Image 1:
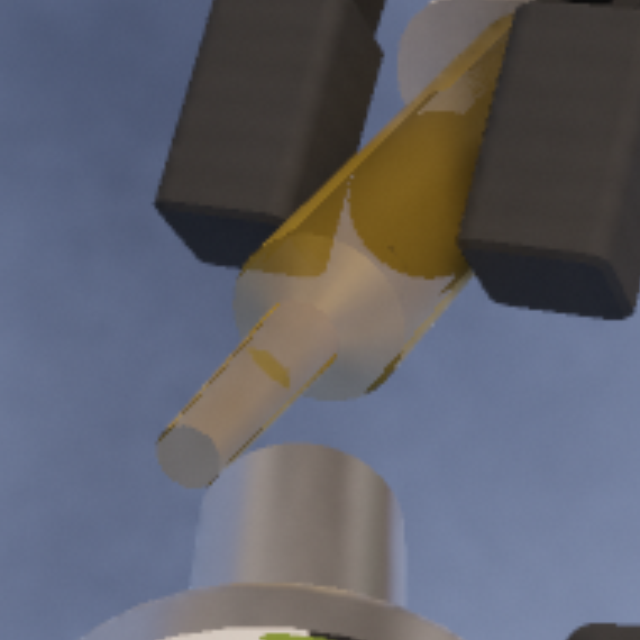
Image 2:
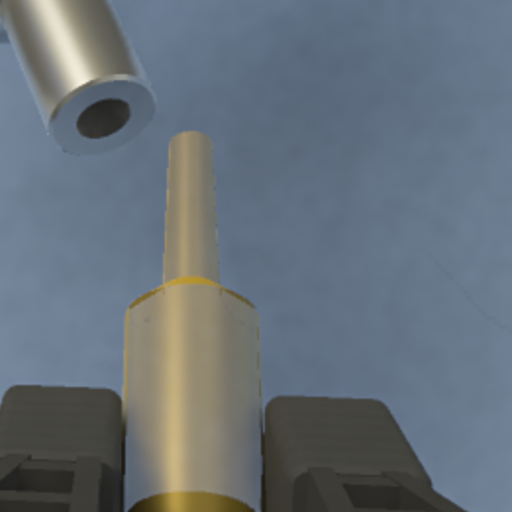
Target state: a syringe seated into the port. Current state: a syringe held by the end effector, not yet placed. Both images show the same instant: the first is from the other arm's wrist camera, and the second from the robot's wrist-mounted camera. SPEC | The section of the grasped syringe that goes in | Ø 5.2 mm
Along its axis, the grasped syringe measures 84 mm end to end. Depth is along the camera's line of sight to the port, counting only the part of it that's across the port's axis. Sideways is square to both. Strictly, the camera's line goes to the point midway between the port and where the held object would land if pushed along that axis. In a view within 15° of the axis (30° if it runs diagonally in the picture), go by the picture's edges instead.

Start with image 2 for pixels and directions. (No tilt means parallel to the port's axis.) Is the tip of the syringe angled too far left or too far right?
Too far right

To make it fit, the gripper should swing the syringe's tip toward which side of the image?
Left

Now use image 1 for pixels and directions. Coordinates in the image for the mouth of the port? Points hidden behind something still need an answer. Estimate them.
[301, 527]

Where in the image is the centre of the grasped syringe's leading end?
[188, 457]

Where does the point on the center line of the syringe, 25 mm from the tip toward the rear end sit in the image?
[344, 290]

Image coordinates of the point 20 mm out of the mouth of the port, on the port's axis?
[312, 358]

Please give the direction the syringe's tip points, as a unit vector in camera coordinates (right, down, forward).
[-0.50, 0.40, -0.77]

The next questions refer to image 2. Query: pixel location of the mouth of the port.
[103, 118]

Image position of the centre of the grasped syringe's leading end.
[190, 144]

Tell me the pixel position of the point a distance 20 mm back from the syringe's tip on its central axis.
[191, 317]

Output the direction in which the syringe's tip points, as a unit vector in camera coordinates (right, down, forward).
[0.10, -0.82, 0.57]

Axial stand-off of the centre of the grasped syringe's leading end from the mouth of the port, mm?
6.6 mm

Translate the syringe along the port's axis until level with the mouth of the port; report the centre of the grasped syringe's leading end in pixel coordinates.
[167, 97]

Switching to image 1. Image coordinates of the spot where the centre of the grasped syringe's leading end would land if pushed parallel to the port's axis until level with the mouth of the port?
[179, 516]
